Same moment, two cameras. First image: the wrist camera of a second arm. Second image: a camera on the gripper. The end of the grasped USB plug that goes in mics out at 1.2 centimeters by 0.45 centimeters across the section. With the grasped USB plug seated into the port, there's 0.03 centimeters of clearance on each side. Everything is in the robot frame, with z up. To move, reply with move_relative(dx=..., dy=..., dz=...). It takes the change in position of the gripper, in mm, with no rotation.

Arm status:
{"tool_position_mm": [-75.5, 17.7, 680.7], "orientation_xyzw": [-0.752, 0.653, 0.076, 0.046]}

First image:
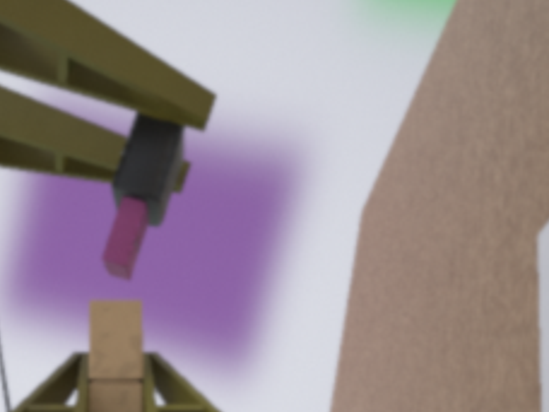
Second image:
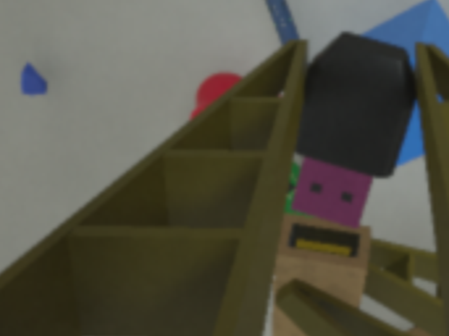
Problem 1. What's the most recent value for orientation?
[-0.752, 0.653, 0.076, 0.046]
